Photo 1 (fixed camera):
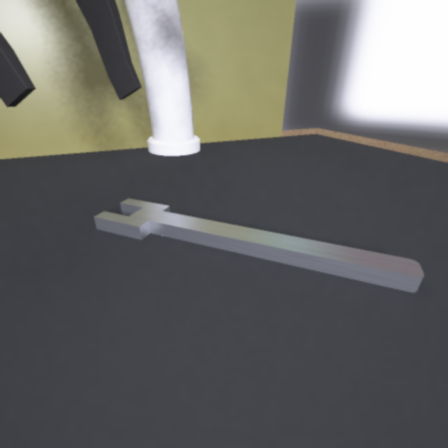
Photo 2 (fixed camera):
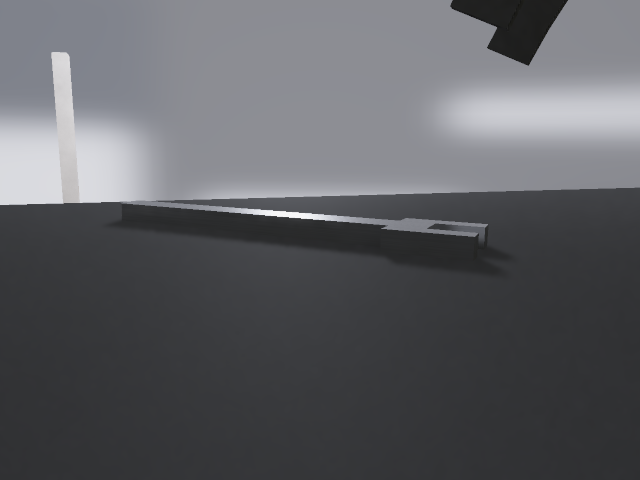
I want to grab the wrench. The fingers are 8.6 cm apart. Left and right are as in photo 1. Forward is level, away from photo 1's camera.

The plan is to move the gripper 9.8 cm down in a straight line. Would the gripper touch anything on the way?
Yes.
